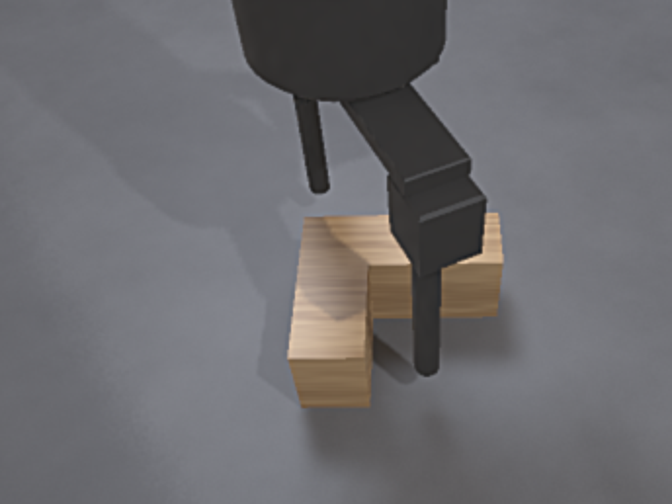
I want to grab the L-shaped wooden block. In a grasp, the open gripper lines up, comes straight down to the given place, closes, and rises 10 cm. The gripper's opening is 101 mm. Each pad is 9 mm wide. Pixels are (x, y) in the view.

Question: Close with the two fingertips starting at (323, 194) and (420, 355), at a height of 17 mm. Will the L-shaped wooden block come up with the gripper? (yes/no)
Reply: no
